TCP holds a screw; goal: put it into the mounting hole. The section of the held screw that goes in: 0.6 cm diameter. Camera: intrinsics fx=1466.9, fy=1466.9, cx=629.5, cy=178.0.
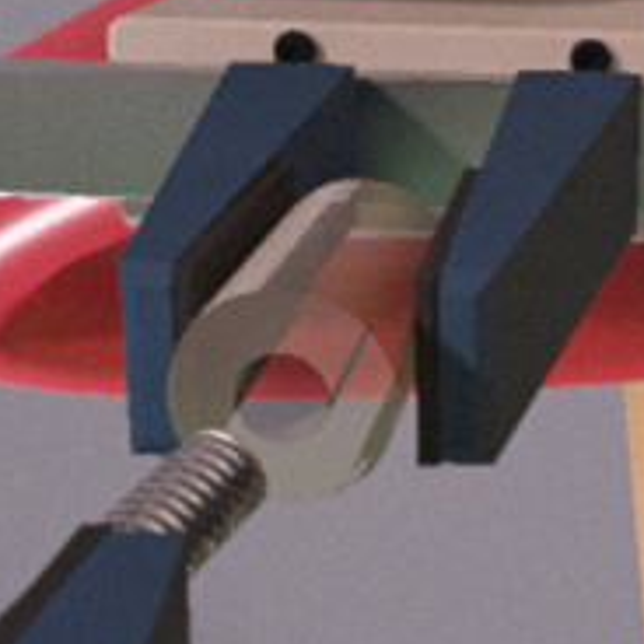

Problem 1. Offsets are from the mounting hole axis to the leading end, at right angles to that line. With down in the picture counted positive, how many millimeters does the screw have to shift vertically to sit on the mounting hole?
-0.6 mm
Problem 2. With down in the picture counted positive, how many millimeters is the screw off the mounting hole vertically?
0.6 mm
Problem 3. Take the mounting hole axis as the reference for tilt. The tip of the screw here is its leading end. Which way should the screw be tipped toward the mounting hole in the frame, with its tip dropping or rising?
dropping
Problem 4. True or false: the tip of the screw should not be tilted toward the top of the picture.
True
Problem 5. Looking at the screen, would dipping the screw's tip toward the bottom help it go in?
Yes
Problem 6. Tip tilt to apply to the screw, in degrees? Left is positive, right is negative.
+21.6°
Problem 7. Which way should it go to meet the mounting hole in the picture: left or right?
Right
